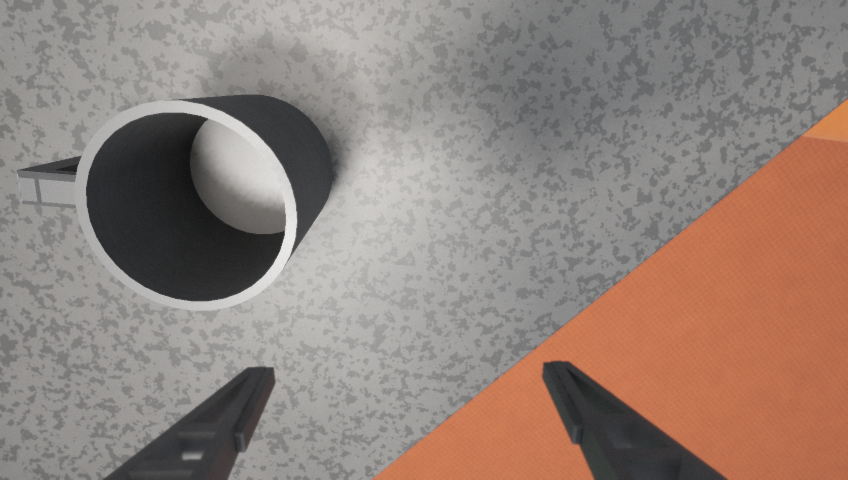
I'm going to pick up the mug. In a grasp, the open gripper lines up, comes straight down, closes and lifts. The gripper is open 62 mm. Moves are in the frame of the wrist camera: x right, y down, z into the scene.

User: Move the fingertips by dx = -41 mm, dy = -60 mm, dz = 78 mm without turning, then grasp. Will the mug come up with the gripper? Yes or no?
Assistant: Yes

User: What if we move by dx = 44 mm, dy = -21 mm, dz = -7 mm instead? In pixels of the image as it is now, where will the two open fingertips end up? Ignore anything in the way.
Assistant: (471, 286) and (751, 282)
